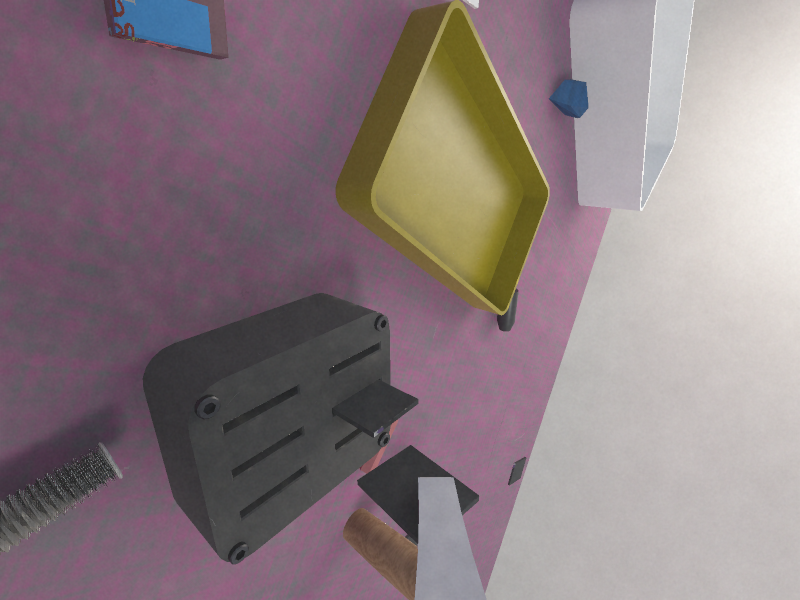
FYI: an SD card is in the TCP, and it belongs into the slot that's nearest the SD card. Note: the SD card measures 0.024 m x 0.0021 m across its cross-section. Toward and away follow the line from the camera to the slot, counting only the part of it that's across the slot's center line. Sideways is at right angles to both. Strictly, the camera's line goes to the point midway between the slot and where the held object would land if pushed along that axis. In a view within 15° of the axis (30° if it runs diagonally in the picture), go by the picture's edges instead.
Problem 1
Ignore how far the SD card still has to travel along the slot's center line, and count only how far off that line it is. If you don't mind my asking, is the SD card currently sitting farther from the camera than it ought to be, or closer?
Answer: closer

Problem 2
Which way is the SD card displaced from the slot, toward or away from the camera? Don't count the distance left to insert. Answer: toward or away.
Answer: toward

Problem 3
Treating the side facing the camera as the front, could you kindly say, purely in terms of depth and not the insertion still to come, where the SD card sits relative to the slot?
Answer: In front of it

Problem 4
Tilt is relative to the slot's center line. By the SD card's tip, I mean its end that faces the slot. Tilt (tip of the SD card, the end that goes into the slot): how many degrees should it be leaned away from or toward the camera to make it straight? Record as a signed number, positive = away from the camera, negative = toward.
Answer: -8°

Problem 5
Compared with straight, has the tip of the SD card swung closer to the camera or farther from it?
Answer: farther

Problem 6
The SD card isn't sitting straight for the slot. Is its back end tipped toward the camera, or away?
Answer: Toward

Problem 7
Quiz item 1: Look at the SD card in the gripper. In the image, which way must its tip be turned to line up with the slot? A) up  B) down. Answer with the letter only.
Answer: B

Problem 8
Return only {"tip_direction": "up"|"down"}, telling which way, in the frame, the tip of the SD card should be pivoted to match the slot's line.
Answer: {"tip_direction": "down"}

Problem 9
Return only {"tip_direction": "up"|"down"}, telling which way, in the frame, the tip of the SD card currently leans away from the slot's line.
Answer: {"tip_direction": "up"}

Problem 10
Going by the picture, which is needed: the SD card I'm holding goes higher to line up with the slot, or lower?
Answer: higher
